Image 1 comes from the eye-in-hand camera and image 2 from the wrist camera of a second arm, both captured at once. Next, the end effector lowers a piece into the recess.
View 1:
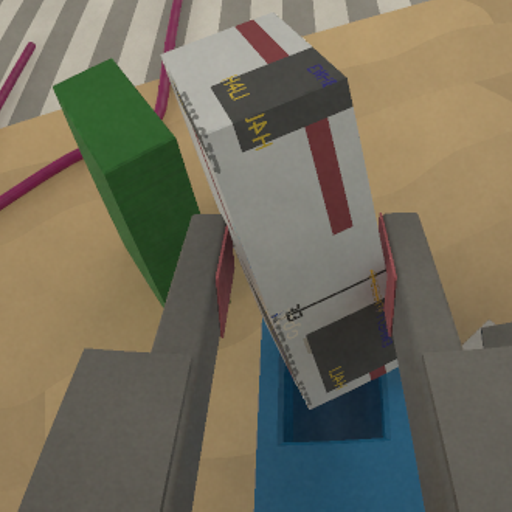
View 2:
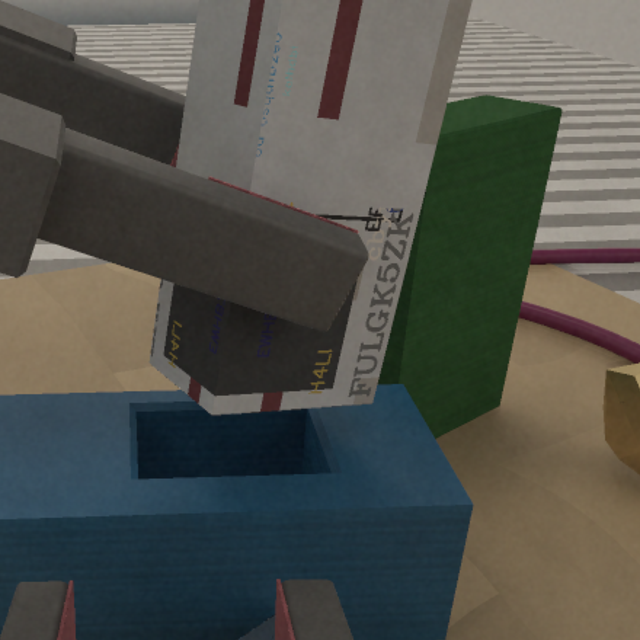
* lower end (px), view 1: (327, 338)
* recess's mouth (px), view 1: (332, 376)
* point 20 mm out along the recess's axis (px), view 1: (327, 344)
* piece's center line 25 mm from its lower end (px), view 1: (308, 279)
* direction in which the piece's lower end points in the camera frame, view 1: [0.22, 0.83, 0.50]
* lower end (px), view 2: (259, 384)
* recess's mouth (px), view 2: (228, 435)
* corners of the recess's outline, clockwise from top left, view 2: (135, 406), (307, 401), (333, 469), (138, 475)
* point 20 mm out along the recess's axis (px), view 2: (231, 350)
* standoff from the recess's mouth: 0.0120 m
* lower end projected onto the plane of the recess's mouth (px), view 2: (256, 434)
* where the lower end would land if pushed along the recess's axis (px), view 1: (330, 357)
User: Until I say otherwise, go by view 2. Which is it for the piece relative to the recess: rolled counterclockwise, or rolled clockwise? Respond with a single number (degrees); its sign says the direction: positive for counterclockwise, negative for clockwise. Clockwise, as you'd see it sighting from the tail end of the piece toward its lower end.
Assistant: 24
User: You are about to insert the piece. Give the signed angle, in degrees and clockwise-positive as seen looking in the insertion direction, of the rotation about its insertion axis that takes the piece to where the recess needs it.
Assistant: +24°
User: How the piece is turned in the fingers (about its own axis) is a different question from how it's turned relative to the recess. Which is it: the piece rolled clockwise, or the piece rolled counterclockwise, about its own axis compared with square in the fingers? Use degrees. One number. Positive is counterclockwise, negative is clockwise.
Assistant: 22
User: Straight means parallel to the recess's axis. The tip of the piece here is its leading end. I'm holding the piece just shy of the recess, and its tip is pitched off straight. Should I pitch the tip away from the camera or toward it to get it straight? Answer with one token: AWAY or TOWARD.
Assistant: AWAY
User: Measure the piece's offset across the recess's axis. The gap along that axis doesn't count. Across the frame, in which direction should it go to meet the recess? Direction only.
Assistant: left
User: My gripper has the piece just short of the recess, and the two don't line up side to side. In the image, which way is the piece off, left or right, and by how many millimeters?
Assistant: Right, 5.9 mm
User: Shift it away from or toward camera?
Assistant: Toward
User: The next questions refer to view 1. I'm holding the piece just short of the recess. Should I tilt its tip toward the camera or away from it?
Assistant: Away from the camera.
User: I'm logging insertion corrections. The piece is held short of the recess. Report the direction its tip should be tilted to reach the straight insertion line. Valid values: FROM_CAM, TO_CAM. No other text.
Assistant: FROM_CAM
